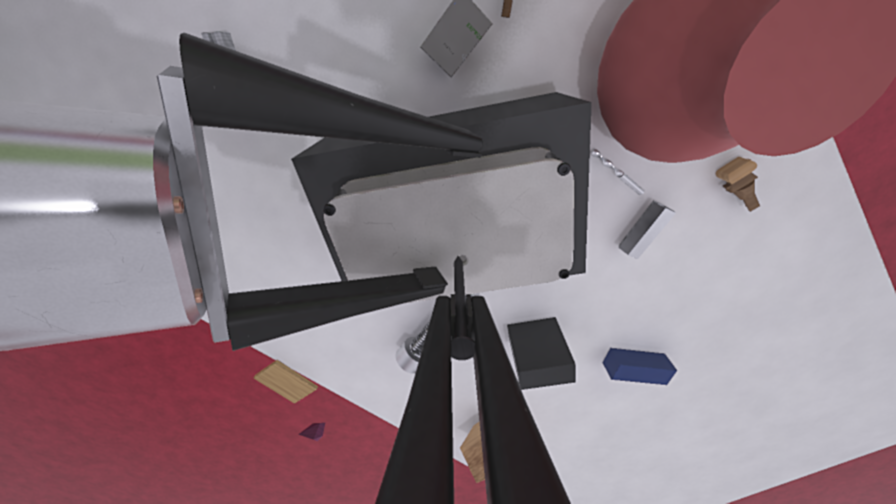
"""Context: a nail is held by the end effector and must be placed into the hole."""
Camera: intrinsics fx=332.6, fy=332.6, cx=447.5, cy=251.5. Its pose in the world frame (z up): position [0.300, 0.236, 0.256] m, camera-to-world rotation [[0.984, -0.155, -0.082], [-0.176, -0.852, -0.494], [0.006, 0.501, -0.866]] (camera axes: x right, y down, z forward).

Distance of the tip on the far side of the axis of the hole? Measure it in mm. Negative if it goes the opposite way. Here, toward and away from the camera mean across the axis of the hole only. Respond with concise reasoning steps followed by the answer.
Tip at [458, 255], hole at [462, 260]
Gap along the axis ≈ 0.8 mm
Pushed straight in, it lands at [458, 255]
Its miss has a component of 5.4 px nearer to the camera
Scale that way ≈ 1.5 px/mm
Offset = 5.4 / 1.5 = 3.6 mm
Answer: -3.6
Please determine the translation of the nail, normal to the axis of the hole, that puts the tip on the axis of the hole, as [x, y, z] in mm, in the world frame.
[1.8, -3.8, 0.0]
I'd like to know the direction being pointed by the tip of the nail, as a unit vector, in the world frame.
[0.01, -0.02, -1.00]
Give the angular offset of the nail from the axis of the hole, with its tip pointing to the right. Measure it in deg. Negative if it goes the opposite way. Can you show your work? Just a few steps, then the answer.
Tip at [458, 255]
50 mm back along its center line: [460, 312]
If it were straight, that would be at [461, 314]
The difference has a component of 1.0 px to the left
At about 2.3 px/mm, that's 1.0 / 2.3 = 0.4 mm
Its tail end leans asin(0.4 / 50) = 0° that way
Answer: 0
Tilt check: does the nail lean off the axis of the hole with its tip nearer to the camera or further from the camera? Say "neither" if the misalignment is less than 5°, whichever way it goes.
neither
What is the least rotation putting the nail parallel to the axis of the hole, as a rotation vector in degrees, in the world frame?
[1, 0, 0]
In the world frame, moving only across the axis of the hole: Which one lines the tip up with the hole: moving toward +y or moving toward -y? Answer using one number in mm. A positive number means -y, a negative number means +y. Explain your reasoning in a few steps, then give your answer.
Move to the right ≈ 2.2 mm, along [1.00, -0.10, 0.00]
Move further from the camera ≈ 3.6 mm, along [-0.10, -1.00, 0.00]
y: 2.2 × -0.1 + 3.6 × -1.0 = -3.8 mm
Answer: 3.8
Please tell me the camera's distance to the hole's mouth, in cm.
19.1 cm
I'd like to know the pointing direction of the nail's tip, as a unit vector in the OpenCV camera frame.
[0.00, -0.48, 0.88]
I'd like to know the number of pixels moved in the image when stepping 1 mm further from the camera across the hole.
1.5
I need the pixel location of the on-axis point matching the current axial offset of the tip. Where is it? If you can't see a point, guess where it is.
[462, 261]
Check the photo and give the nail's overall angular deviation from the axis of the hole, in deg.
1
